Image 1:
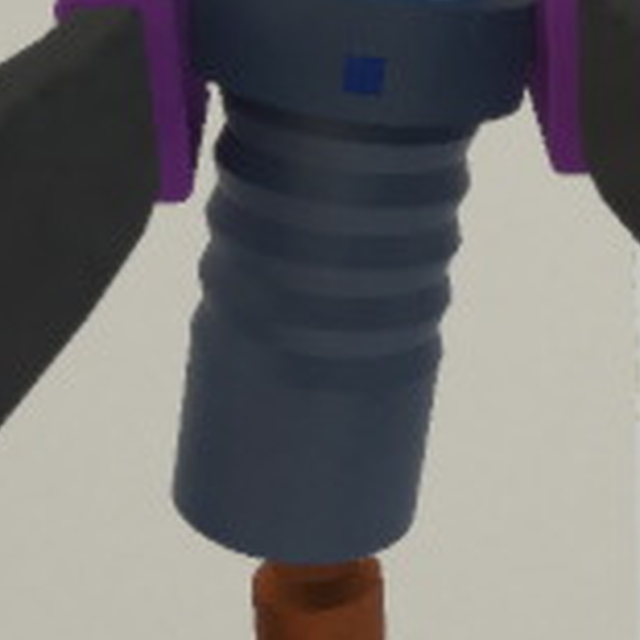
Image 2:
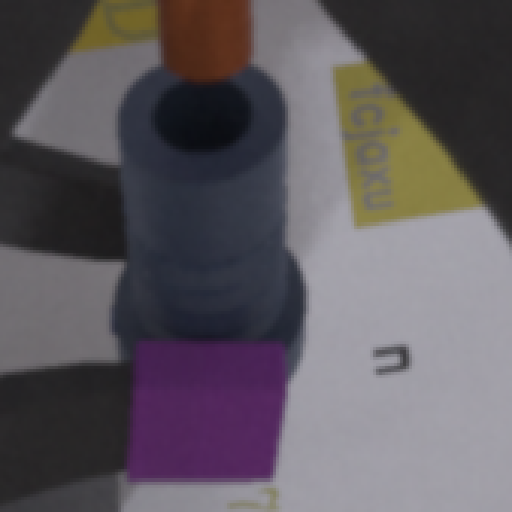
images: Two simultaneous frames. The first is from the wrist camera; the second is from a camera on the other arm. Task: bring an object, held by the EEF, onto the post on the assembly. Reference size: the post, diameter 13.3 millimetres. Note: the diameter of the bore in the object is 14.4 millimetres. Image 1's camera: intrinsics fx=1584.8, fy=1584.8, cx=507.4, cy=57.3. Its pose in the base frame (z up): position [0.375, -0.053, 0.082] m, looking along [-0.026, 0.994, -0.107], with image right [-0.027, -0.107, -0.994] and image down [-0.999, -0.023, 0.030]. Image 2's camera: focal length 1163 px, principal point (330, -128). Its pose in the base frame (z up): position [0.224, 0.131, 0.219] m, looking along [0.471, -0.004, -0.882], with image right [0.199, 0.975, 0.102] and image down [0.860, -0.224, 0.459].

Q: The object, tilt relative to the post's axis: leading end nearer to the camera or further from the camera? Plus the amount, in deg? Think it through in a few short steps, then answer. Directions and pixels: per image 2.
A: Leading end at (202, 114)
50 mm back along its center line: (211, 317)
If it were straight, that would be at (217, 368)
The difference has a component of 47.0 px further from the camera
At about 4.86 px/mm, that's 47.0 / 4.86 = 9.7 mm
Its tail end leans asin(9.7 / 50) = 11° that way, so its leading end points nearer to the camera
=> nearer, 11°
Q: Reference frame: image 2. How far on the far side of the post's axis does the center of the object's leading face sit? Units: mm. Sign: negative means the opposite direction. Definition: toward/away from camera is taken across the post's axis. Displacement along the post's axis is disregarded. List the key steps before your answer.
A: Image 2: leading end at (202, 114), post at (207, 64)
Image 1: leading end at (294, 499), post at (315, 557)
Let g be the gap along the axis, d the offset away from image 2's camera, and s the offset to the right in image 2
s ≈ -1.1 mm
In image 2 it looks 6.9 mm out along the axis: 0.82 g - 0.57 d = 6.9
In image 1 it looks -1.7 mm across the axis (right is positive): 1.0 d + 0.07 s = -1.7
Solving: g = 7.3 mm, d = -1.6 mm
=> -1.6
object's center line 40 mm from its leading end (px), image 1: (349, 117)
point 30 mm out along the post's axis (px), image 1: (296, 280)
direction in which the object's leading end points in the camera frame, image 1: [-0.16, 0.96, 0.22]
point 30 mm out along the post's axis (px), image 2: (216, 229)
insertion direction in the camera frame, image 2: [0.00, -0.90, -0.43]
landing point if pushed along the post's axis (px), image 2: (200, 71)
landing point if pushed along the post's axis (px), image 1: (299, 564)
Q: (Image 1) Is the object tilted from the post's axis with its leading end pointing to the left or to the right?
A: left
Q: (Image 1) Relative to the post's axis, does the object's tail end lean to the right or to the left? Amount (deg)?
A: right, 11°
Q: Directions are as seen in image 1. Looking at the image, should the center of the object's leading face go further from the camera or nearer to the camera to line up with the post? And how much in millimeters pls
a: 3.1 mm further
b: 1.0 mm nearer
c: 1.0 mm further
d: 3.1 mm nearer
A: c
